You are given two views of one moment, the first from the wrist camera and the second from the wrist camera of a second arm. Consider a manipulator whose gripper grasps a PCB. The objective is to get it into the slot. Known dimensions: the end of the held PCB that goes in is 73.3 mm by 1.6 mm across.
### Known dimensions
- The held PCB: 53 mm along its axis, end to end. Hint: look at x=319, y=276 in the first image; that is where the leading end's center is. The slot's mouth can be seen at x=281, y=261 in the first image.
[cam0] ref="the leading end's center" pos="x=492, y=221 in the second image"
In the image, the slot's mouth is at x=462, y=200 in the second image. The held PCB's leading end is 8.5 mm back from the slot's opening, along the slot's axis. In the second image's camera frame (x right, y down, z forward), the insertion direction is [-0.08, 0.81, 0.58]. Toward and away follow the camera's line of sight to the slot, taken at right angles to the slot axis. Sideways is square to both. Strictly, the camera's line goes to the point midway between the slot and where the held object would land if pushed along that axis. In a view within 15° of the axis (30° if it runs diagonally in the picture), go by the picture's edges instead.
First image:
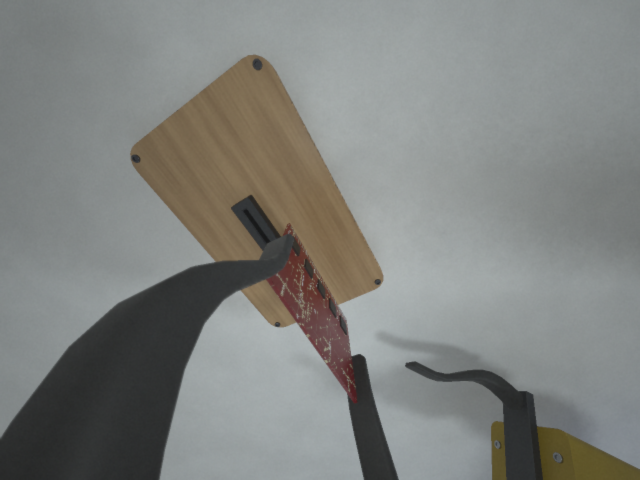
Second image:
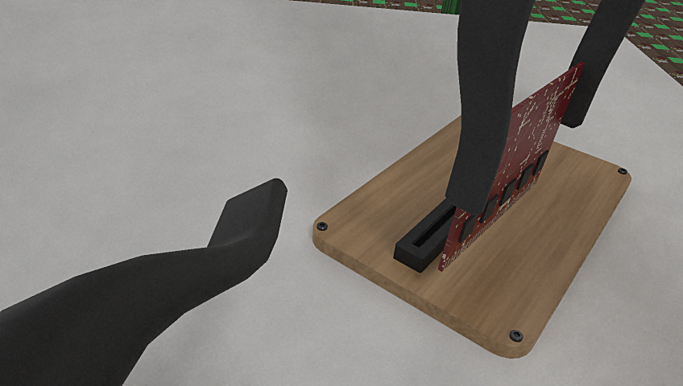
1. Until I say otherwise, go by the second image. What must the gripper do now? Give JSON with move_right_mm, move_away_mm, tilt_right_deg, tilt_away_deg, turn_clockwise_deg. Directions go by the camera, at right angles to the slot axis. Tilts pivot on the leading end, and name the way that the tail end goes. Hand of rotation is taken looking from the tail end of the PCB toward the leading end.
{"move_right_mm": -13.0, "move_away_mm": 20.4, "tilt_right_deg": -2, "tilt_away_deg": 1, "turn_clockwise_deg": -3}
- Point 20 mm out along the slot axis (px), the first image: x=274, y=280
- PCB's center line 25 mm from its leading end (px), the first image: x=319, y=303
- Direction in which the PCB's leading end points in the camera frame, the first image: [0.00, -0.43, 0.90]
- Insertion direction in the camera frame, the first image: [0.03, -0.45, 0.89]
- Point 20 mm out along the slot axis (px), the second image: x=473, y=159
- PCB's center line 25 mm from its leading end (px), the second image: x=512, y=165
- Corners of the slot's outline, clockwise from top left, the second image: x=414, y=242, x=496, y=164, x=501, y=167, x=420, y=245
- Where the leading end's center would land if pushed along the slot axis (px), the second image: x=486, y=239
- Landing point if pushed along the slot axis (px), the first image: x=320, y=268
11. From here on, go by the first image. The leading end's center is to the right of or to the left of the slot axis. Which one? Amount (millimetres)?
24 mm right
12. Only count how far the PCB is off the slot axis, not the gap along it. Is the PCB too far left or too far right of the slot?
right
